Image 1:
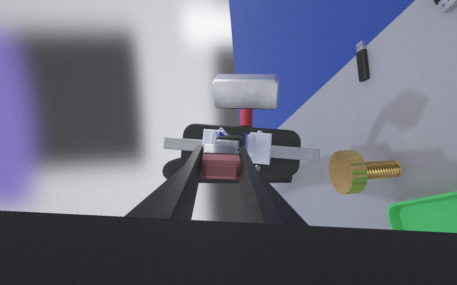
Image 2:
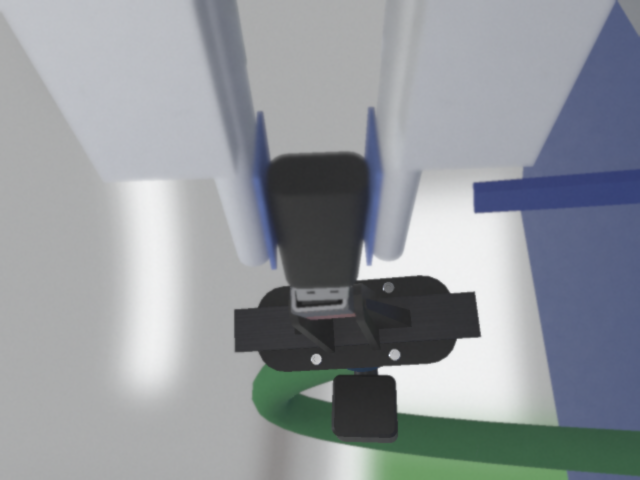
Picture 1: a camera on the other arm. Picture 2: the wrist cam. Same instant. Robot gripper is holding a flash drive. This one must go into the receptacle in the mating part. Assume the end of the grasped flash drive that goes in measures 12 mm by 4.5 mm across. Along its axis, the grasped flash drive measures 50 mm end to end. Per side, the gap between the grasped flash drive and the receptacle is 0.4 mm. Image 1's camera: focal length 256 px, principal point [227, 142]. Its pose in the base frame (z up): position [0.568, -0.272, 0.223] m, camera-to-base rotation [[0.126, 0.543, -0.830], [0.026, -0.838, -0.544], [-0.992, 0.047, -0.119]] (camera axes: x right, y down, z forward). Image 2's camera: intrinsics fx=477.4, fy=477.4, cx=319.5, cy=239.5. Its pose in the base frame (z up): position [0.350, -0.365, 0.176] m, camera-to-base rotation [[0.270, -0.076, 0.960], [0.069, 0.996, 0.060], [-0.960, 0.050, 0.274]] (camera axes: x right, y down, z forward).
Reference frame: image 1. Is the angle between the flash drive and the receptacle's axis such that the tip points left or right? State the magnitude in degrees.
Left, 9°
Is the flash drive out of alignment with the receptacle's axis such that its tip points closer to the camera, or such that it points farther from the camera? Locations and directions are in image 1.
Closer
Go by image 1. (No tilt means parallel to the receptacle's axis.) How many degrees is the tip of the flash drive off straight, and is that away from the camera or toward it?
13°, toward the camera
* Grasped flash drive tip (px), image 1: [225, 145]
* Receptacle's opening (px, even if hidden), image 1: [219, 152]
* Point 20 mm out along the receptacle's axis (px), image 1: [218, 141]
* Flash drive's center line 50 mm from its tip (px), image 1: [235, 140]
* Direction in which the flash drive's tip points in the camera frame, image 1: [-0.13, 0.06, -0.99]
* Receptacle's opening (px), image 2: [318, 296]
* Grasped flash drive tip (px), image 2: [322, 291]
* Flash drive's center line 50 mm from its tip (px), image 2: [318, 175]
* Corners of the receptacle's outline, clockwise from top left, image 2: [294, 288], [341, 284], [343, 304], [295, 308]
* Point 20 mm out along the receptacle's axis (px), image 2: [300, 286]
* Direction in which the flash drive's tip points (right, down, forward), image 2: [0.02, 0.43, 0.90]
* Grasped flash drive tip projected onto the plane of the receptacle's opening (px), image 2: [331, 296]
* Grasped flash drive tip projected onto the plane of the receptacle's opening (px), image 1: [226, 152]
